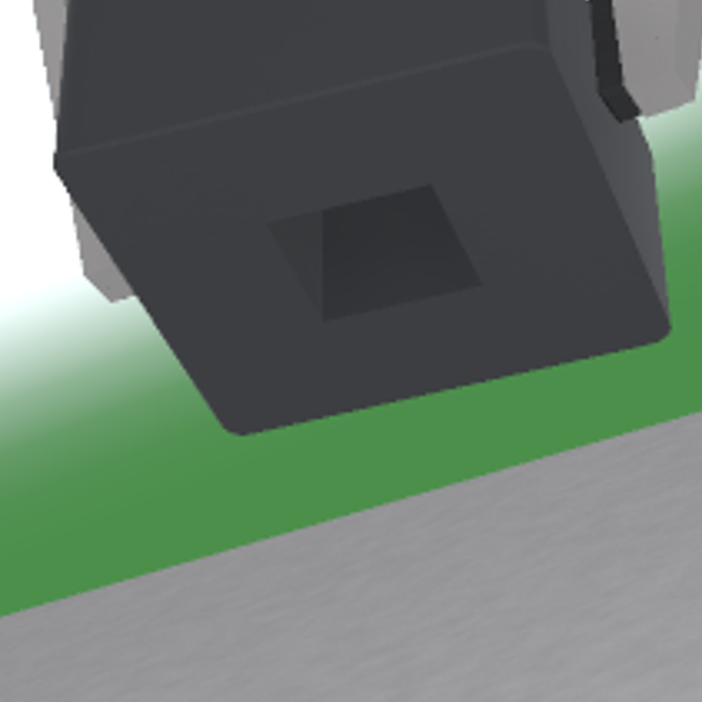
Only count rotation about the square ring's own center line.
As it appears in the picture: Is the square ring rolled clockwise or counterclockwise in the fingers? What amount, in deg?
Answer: Clockwise, 9°
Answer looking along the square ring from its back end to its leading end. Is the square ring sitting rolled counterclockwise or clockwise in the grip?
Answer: Counterclockwise
